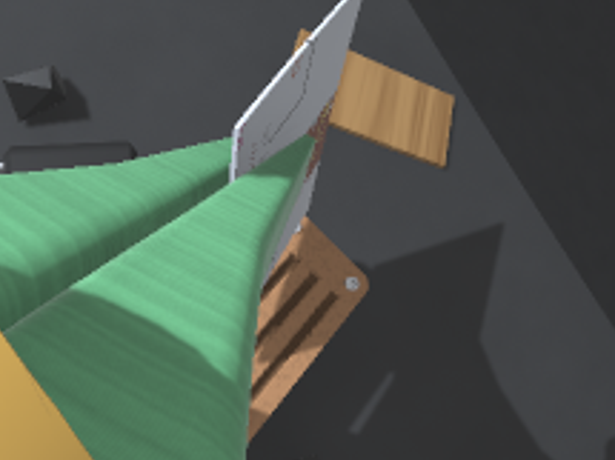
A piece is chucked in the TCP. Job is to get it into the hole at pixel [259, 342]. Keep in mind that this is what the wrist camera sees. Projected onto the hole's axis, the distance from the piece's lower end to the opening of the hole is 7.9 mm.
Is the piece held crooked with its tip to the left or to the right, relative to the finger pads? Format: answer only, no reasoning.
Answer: left
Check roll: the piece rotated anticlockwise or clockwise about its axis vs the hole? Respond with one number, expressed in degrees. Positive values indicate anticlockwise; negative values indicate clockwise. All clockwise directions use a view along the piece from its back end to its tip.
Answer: 12
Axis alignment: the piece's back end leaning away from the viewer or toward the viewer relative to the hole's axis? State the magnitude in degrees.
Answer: toward, 3°
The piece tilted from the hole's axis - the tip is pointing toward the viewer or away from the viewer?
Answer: away
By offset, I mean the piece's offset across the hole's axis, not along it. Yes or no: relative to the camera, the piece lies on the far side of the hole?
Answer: Yes
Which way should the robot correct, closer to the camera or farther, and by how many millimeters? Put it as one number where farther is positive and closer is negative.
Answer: -8 mm
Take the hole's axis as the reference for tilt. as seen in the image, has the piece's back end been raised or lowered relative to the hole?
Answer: it's been raised.
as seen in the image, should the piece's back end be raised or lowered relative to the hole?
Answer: it should be lowered.
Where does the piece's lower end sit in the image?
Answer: [268, 274]
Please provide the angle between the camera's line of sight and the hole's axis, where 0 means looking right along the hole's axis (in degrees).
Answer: 17°
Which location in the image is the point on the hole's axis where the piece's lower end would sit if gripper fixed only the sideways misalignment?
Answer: [267, 340]
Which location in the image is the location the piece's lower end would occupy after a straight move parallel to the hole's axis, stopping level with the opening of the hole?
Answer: [260, 279]
